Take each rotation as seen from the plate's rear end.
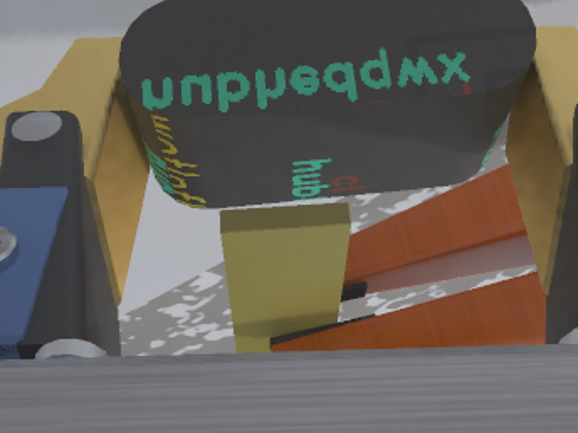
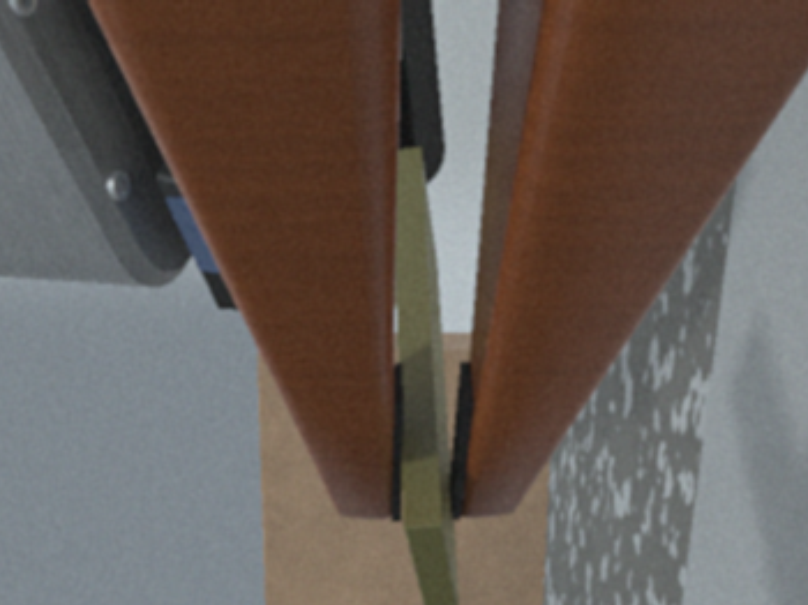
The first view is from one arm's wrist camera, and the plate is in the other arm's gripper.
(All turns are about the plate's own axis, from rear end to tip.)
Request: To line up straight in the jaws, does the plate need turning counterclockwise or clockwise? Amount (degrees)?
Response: clockwise, 9°
